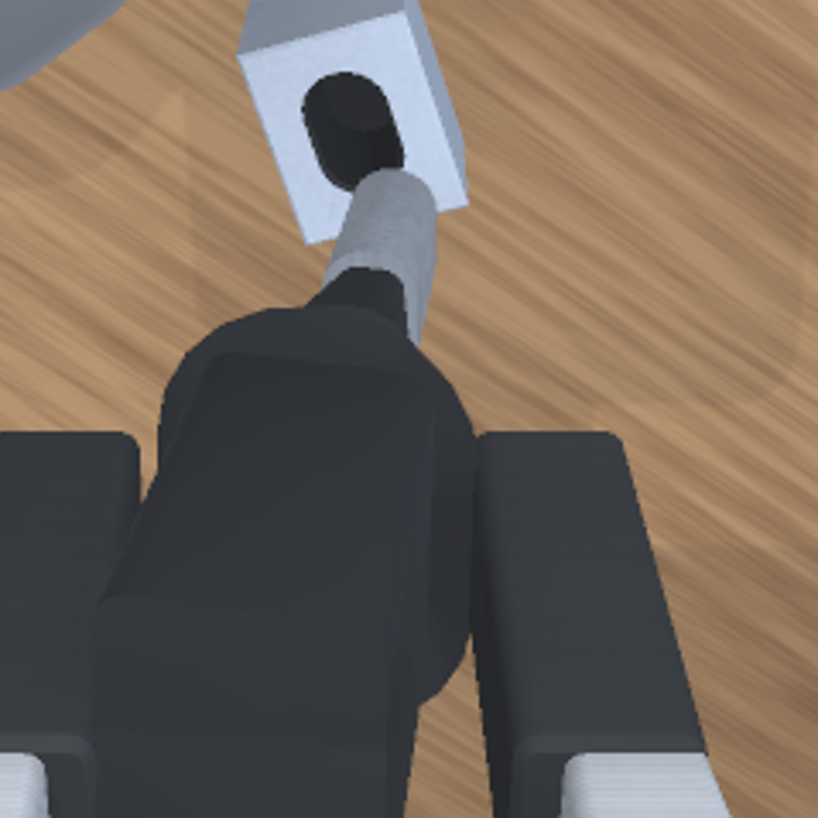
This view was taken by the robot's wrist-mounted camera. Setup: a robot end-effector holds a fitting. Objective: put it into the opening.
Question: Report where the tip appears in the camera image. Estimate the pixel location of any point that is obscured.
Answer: (394, 232)
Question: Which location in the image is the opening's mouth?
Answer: (353, 133)
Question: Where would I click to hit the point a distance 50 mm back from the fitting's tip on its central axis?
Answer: (268, 691)
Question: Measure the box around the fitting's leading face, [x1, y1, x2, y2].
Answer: [353, 169, 435, 295]
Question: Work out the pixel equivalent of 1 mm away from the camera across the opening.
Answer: 9.3
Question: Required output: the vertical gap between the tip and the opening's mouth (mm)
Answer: 18.9 mm
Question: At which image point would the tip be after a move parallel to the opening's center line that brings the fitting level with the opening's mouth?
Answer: (395, 123)
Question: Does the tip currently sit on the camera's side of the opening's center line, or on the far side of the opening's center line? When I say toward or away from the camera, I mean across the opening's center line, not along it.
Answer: Camera's side
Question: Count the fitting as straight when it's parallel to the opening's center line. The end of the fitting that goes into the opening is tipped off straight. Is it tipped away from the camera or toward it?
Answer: away
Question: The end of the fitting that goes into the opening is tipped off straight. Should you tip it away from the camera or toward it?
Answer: toward
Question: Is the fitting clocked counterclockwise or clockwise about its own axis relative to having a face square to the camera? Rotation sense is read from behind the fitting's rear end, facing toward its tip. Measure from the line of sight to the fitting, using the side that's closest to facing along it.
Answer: Counterclockwise
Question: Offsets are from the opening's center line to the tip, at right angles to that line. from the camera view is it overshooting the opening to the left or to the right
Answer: to the right
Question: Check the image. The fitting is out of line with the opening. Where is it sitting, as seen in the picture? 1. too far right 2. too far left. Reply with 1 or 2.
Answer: 1
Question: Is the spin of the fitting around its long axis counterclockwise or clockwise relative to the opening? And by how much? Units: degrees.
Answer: Clockwise, 18 degrees
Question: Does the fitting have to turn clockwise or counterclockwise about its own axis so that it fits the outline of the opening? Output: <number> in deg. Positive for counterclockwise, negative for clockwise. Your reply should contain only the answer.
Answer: +18
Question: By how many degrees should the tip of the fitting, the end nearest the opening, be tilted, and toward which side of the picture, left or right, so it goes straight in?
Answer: 7° to the left
